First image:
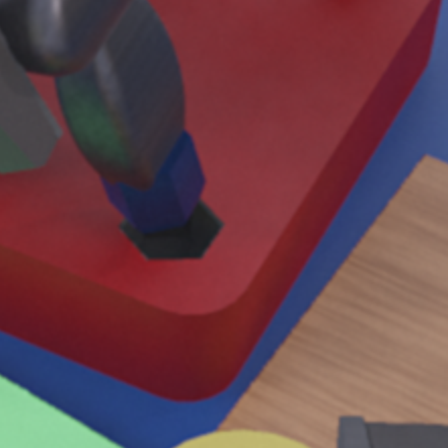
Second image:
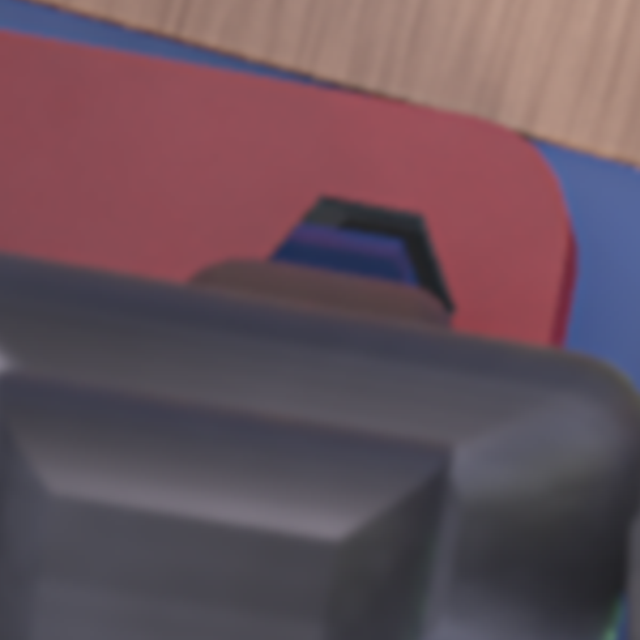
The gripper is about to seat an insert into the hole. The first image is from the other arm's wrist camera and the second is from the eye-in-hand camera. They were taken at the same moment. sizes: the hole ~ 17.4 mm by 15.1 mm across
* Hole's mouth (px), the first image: [171, 225]
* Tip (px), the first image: [162, 204]
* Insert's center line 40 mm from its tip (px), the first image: [99, 26]
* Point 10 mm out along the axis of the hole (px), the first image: [173, 184]
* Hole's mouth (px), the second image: [355, 292]
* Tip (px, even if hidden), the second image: [341, 310]
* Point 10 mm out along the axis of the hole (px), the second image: [334, 280]
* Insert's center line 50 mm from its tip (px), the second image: [266, 452]
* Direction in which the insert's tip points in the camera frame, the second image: [-0.06, -0.21, 0.98]
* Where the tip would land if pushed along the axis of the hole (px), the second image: [349, 314]
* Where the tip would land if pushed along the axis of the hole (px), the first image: [161, 221]

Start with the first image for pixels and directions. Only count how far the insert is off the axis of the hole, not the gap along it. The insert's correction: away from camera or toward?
Toward the camera.

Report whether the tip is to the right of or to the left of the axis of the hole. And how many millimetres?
Left, 2 mm

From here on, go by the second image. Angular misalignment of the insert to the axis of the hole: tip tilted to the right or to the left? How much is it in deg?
Left, 5°

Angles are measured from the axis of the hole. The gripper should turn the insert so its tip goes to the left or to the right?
So the tip goes to the right.

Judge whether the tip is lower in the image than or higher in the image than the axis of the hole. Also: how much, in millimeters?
Lower, 2 mm

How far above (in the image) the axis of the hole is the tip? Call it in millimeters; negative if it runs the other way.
-2
